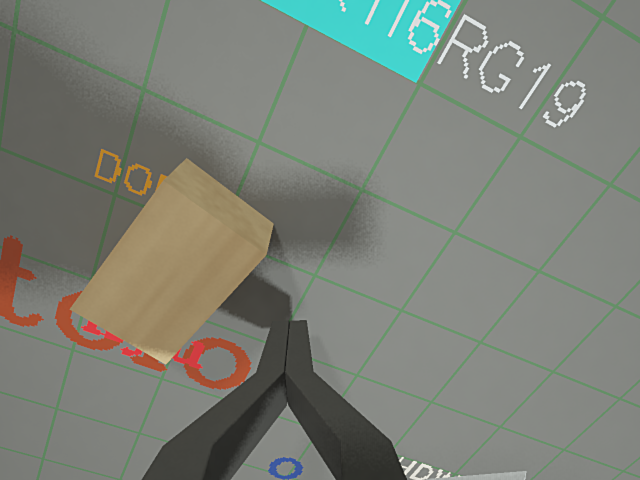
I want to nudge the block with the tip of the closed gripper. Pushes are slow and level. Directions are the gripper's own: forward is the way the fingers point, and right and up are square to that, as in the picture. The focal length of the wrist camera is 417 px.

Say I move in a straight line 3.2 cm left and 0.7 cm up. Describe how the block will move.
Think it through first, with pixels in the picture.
The push goes from (290, 336) to (173, 318).
In the picture, it goes mostly left.
The center of mass is at (175, 264).
The push's line passes below the center of mass.
Pushing left, below the center of mass, turns it clockwise.
Answer: It slides, and turns clockwise by about 25° (seen from above).

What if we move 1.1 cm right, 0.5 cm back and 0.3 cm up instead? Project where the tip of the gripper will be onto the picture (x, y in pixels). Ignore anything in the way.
(329, 341)

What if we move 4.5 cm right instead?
(451, 332)

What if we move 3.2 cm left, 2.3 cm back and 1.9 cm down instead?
(163, 458)

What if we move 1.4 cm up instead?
(287, 295)

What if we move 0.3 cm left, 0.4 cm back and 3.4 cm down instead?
(286, 431)
